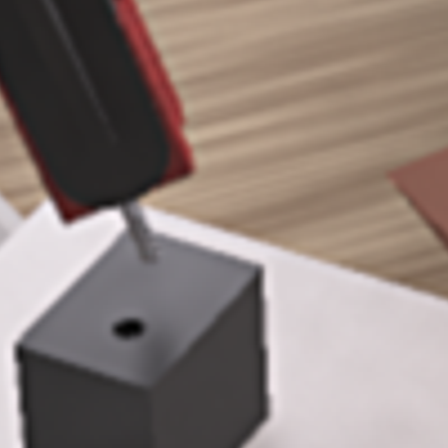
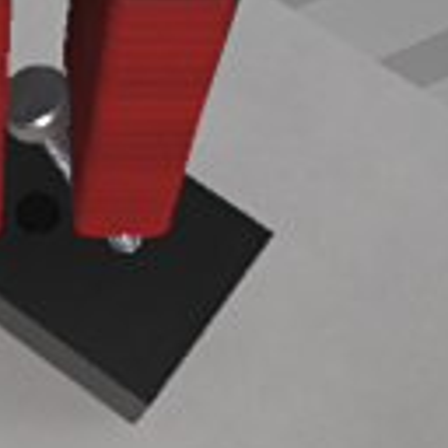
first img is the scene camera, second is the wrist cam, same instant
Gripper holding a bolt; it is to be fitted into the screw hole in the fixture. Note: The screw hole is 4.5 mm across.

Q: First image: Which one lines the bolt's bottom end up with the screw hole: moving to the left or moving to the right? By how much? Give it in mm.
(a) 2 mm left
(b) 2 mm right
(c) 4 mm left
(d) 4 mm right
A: c

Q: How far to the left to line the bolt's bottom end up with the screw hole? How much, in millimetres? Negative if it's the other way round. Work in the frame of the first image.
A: 4

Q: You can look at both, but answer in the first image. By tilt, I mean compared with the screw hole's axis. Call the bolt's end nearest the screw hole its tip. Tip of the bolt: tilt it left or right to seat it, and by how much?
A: Left by 12°

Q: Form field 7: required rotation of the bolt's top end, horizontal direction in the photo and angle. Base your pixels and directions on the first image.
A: Right, 12°

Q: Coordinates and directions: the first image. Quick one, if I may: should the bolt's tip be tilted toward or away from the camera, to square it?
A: Toward

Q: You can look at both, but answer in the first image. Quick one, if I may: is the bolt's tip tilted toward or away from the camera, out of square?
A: Away

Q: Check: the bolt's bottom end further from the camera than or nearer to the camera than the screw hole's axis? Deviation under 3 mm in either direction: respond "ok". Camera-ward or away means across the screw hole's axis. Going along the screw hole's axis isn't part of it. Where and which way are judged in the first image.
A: further

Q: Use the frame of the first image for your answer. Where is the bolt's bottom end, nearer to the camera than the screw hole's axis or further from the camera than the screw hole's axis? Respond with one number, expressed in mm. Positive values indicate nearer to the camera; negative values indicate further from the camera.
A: -9
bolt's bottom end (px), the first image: [151, 254]
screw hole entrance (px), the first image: [128, 328]
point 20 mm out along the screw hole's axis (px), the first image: [120, 205]
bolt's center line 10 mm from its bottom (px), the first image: [132, 214]
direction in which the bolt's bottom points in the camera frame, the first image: [0.14, 0.62, 0.78]
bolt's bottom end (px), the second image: [126, 238]
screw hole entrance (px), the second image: [37, 213]
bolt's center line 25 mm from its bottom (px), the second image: [32, 97]
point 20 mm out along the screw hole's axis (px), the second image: [32, 151]
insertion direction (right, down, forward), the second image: [0.09, 0.25, 0.97]
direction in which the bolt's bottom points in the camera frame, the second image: [0.40, 0.44, 0.80]
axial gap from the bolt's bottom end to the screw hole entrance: 5 mm
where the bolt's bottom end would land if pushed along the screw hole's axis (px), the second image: [123, 251]
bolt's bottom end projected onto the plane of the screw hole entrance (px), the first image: [153, 286]

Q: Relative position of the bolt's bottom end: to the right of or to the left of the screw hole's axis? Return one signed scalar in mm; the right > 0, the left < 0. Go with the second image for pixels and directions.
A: 8

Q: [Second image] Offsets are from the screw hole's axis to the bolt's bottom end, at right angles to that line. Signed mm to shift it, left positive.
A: 8 mm
